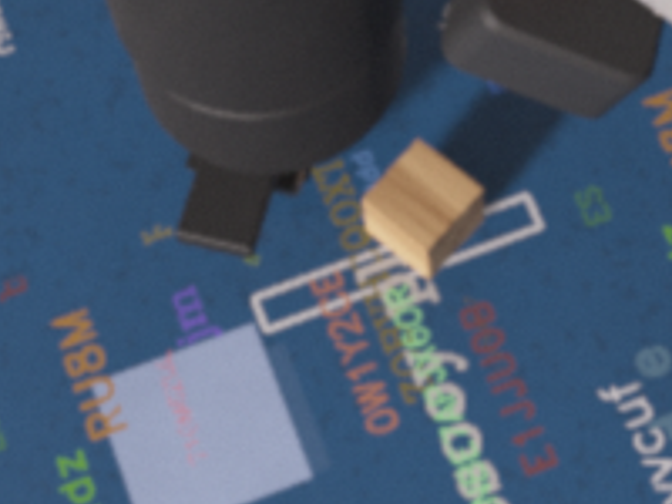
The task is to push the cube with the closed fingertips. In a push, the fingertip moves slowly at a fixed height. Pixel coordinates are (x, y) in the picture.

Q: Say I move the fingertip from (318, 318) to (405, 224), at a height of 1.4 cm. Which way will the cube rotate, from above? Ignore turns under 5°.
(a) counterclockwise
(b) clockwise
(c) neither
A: c
